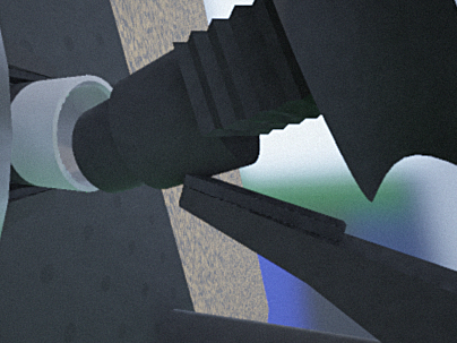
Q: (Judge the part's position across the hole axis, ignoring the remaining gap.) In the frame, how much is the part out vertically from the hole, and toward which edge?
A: 4.3 mm, toward the bottom edge

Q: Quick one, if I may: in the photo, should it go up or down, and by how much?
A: Up, 4.3 mm

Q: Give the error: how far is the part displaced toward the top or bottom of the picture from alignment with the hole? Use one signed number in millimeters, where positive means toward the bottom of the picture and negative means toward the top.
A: +4.3 mm

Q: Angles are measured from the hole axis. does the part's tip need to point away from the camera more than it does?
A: no

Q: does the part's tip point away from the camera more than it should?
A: yes

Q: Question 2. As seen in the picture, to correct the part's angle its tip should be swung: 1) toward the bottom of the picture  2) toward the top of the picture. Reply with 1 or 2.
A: 2

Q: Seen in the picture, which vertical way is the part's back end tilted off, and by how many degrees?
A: Up, 19°
